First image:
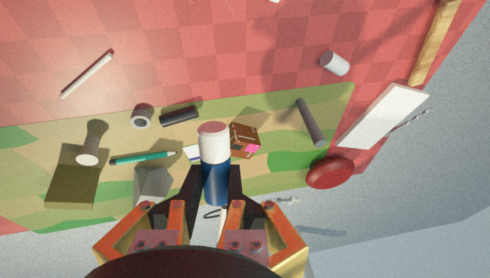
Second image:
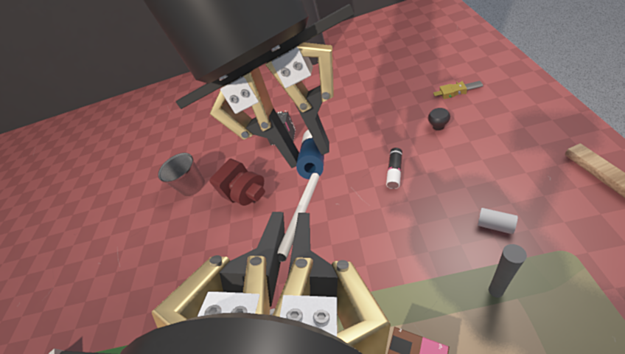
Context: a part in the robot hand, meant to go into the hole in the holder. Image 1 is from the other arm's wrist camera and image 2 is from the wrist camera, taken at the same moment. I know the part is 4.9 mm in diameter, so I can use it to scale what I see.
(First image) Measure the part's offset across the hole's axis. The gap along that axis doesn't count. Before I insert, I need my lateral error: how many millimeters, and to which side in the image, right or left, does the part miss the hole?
4 mm, right
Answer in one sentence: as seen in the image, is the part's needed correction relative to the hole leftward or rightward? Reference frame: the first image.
Its needed correction is leftward.
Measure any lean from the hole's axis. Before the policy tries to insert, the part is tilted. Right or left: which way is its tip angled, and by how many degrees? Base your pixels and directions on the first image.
Right, 9 degrees
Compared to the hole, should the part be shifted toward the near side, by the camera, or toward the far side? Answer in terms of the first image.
Toward the near side, 2 mm.
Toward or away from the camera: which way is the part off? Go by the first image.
Away from the camera
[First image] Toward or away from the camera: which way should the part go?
Toward the camera
